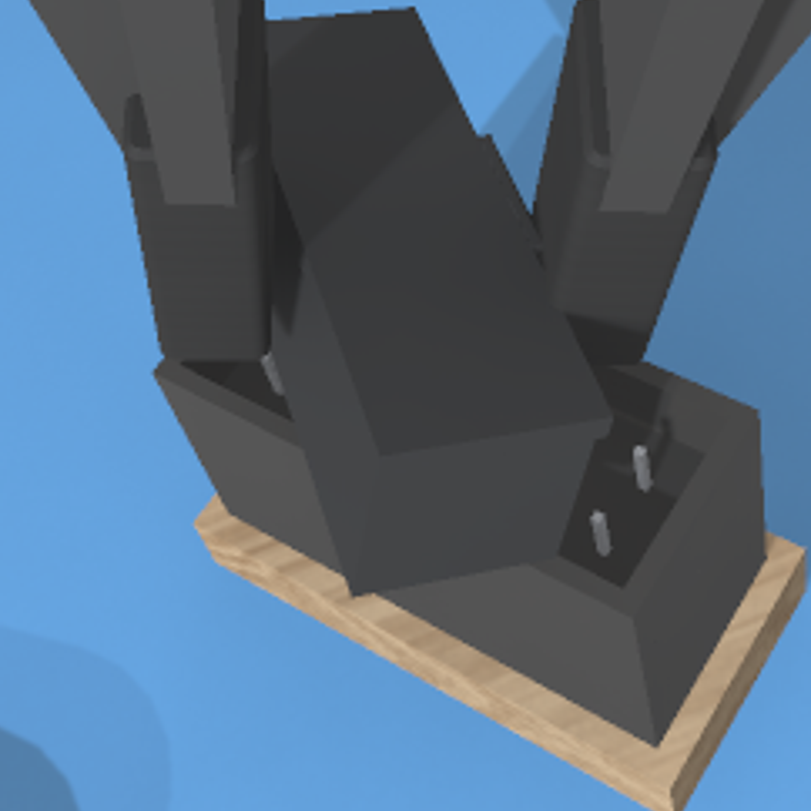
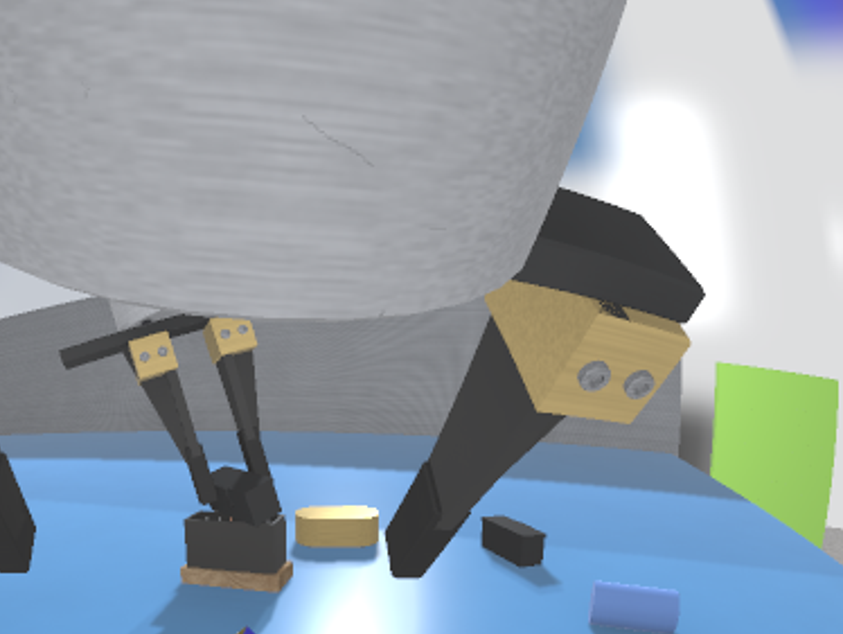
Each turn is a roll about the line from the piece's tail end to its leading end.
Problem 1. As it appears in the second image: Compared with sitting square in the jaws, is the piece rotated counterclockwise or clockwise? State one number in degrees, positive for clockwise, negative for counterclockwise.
-16.4

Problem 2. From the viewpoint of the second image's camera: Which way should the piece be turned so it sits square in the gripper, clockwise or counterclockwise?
clockwise

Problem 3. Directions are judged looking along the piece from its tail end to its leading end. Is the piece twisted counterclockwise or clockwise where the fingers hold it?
counterclockwise

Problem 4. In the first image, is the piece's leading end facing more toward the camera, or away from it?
away
